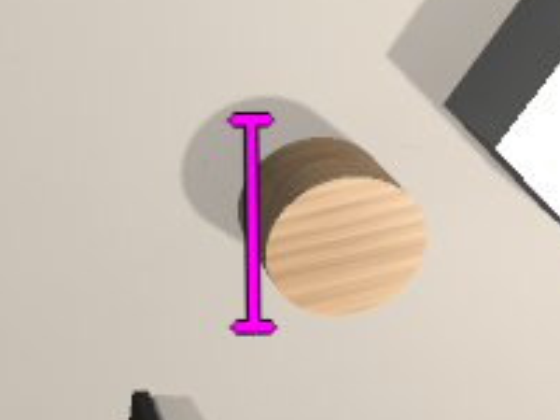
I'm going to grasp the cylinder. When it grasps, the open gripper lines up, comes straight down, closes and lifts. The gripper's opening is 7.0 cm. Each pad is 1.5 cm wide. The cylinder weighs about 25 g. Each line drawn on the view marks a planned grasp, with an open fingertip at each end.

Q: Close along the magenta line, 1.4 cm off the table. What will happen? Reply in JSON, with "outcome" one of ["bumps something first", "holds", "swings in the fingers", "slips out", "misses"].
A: {"outcome": "slips out"}
